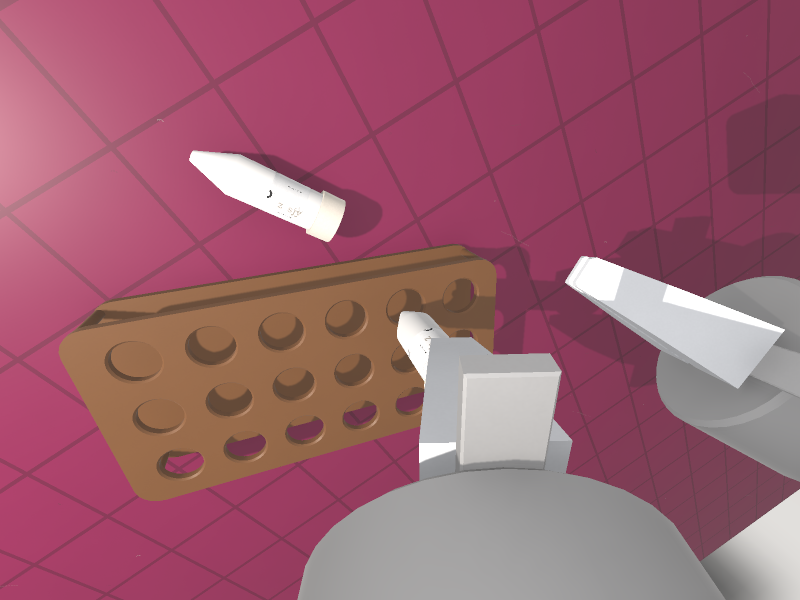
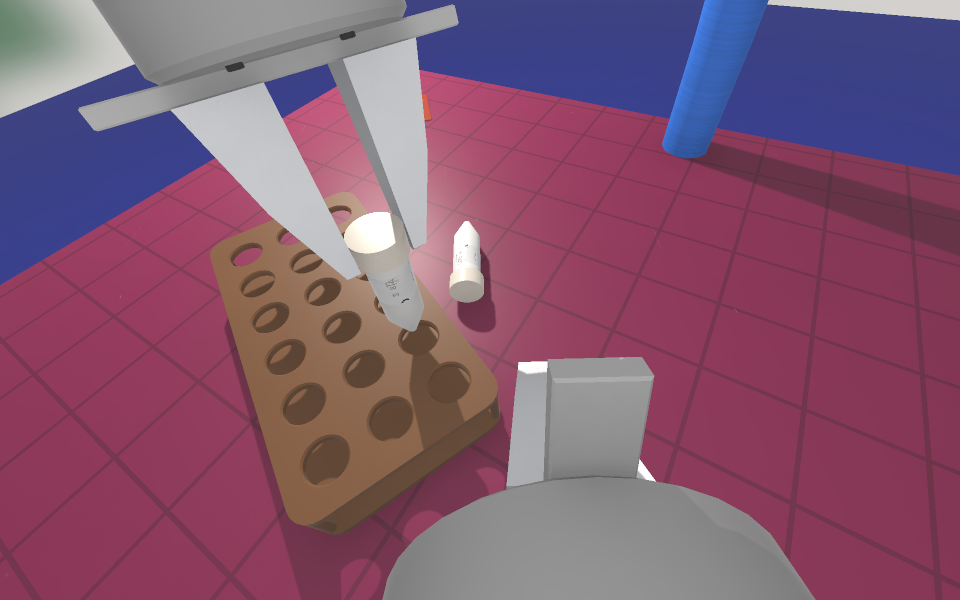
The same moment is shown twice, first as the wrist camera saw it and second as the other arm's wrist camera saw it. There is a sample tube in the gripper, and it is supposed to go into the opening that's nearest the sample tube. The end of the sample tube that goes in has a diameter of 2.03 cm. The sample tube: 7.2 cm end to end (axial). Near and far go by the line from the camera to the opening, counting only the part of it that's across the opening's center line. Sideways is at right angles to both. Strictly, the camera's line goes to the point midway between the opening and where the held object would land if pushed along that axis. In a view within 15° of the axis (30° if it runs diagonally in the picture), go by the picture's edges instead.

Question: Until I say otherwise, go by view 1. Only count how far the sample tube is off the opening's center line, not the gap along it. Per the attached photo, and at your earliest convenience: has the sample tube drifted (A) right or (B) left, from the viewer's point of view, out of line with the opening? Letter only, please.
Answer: B
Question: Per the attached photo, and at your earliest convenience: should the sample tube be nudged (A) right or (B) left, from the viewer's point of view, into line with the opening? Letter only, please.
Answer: A
